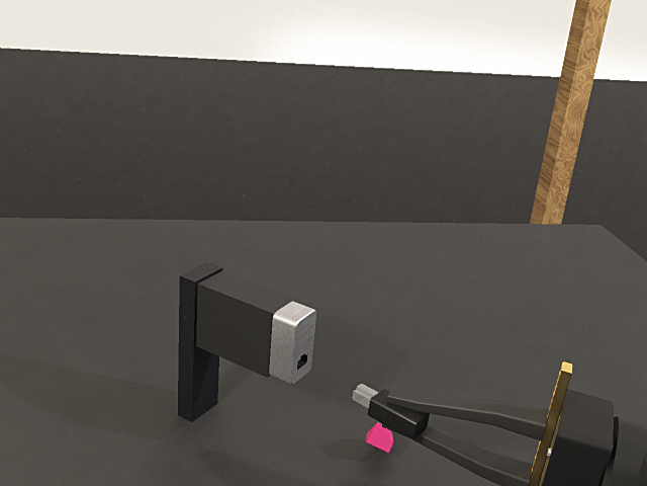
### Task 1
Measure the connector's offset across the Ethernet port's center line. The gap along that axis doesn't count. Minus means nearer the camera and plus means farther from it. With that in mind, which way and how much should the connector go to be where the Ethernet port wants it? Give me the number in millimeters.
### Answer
-4.5 mm

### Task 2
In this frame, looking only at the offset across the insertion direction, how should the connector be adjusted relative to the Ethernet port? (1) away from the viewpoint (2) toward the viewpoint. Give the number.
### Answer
2

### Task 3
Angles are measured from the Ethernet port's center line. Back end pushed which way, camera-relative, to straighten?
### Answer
Away from the camera.

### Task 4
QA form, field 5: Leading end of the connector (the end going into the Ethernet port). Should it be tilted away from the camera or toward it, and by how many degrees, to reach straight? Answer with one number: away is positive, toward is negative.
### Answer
-4°

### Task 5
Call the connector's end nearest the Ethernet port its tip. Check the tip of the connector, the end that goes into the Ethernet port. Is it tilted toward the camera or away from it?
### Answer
Away from it

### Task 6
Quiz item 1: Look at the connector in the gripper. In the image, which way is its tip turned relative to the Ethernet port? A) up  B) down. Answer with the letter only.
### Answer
A

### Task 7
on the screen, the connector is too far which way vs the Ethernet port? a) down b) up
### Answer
a
